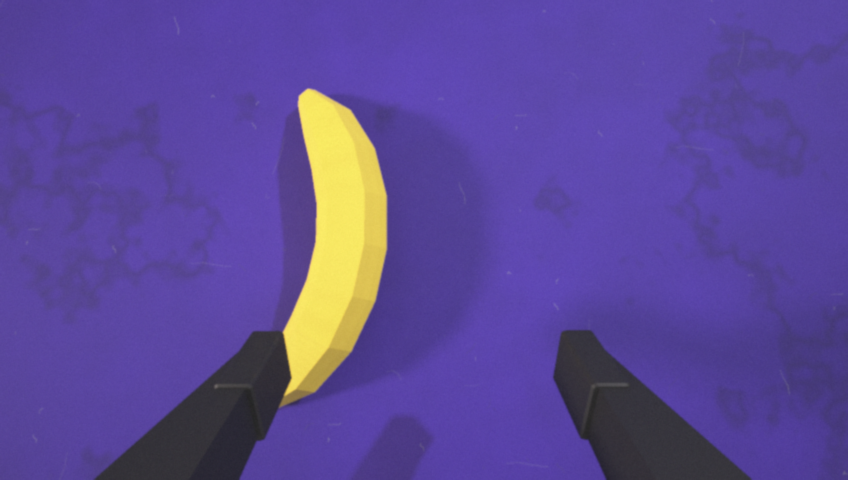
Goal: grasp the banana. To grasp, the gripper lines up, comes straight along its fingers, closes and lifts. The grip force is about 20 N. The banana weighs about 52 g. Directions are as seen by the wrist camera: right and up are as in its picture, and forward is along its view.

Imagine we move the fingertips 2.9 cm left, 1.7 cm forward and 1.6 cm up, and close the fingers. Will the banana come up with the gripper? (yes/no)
no

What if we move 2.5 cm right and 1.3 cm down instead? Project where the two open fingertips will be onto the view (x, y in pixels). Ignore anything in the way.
(377, 401) and (645, 400)
